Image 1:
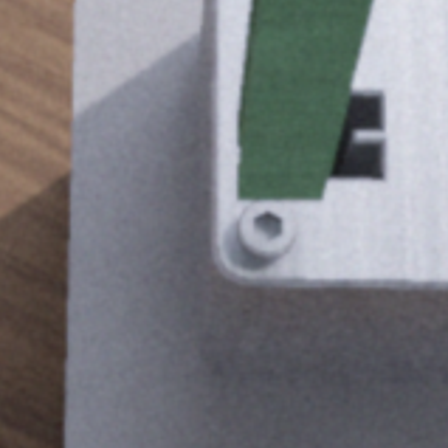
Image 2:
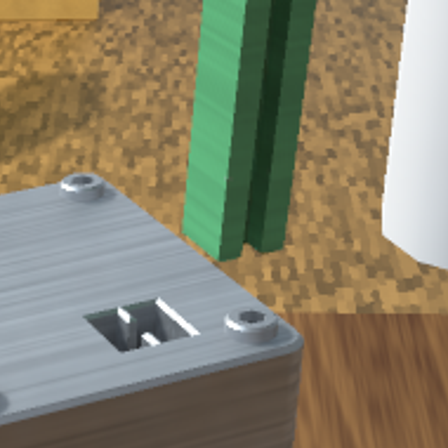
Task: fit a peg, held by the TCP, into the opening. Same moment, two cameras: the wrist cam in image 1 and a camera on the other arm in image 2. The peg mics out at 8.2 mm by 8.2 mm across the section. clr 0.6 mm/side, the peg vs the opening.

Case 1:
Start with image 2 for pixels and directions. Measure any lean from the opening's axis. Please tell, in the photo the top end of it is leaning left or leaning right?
right
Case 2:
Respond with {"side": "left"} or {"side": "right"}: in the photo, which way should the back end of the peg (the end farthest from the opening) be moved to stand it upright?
{"side": "left"}
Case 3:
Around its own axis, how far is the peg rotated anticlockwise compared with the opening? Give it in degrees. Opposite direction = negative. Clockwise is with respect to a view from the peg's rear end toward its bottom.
0
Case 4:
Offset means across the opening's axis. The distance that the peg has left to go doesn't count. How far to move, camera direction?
2 mm away from the camera.
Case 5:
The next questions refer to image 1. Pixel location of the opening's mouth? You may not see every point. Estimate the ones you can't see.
(336, 134)
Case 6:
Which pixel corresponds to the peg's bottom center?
(278, 161)
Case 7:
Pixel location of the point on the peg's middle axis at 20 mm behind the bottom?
(292, 85)
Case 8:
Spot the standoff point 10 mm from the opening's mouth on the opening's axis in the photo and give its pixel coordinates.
(346, 96)
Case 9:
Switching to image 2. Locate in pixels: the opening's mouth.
(139, 324)
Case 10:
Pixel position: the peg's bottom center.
(231, 243)
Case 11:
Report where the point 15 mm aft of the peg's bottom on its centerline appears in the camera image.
(246, 112)
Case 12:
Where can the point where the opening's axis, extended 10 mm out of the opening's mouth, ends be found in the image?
(142, 246)
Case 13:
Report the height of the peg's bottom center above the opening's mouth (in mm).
12
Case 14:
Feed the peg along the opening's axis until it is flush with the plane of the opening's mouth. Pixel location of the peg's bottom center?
(225, 335)
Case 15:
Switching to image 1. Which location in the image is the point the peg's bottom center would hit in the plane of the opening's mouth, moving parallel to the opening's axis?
(270, 203)
